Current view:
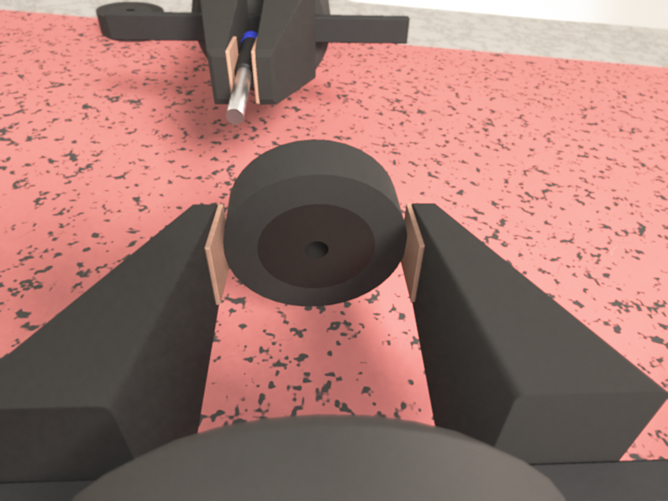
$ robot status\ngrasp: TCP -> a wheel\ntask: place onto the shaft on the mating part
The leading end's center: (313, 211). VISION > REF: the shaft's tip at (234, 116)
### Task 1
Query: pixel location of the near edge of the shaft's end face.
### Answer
(234, 108)
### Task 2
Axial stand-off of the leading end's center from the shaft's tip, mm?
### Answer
27 mm
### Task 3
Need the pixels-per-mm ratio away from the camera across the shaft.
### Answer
3.2
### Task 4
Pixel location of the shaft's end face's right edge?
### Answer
(243, 118)
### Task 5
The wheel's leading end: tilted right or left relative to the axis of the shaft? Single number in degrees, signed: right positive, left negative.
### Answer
-2
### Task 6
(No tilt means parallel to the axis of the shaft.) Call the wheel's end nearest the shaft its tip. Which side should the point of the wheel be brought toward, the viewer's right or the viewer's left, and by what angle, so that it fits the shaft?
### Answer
The viewer's right, 2°
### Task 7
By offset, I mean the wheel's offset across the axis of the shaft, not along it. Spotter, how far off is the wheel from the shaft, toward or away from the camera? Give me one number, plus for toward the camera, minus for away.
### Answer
-8 mm
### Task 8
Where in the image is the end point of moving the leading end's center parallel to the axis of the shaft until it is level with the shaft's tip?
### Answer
(313, 152)
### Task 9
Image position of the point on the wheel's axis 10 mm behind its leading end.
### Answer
(315, 237)
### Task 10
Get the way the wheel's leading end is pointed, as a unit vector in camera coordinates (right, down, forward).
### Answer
[-0.09, -0.70, 0.71]
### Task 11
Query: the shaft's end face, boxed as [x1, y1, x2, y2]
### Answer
[225, 108, 243, 124]
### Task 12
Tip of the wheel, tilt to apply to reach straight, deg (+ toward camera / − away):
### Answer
2°
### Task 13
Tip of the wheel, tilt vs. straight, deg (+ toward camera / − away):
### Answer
-2°
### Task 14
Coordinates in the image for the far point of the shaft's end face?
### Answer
(234, 124)
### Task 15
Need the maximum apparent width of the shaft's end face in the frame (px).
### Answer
18
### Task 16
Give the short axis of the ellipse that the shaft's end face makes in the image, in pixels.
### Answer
15
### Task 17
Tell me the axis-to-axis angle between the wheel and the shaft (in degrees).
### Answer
3
